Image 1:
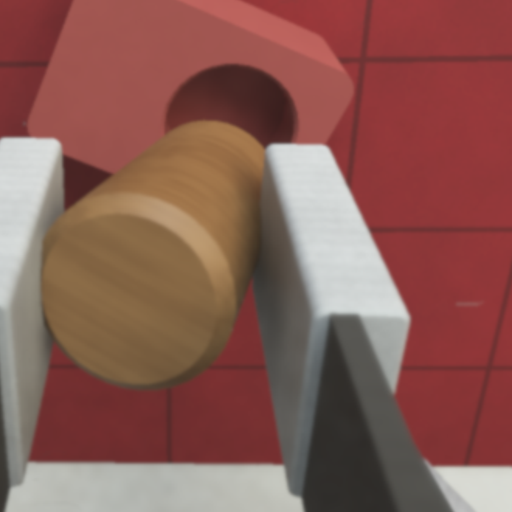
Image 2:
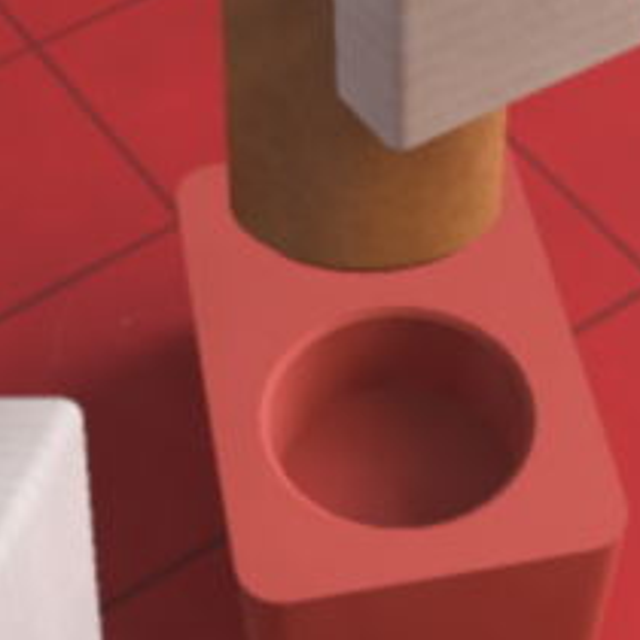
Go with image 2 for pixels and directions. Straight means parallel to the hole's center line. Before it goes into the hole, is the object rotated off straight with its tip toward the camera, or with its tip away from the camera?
It's rotated with its tip toward the camera.
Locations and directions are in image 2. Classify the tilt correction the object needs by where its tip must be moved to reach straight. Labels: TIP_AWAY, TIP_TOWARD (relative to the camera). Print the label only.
TIP_AWAY
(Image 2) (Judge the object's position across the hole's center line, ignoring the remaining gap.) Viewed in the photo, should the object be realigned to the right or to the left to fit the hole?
Right
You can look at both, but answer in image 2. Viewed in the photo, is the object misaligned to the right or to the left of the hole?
Left
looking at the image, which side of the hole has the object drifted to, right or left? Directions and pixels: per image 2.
left
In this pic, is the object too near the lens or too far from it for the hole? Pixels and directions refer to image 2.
Too far
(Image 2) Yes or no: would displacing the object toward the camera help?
Yes
